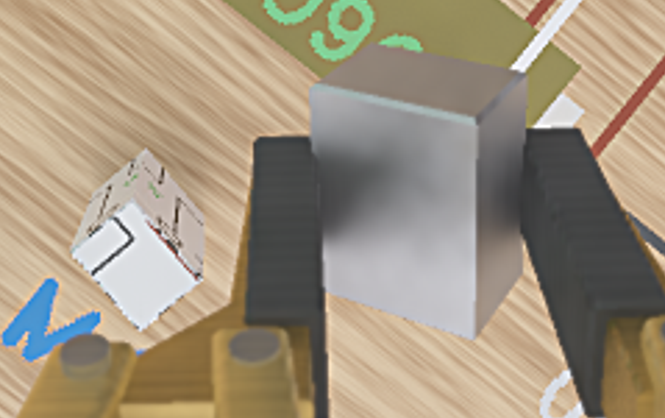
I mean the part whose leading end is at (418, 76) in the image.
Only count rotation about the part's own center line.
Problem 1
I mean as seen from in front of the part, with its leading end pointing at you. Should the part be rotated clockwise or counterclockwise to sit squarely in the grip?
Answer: Counterclockwise

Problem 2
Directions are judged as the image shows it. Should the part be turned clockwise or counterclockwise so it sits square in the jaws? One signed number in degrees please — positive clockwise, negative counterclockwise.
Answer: -32
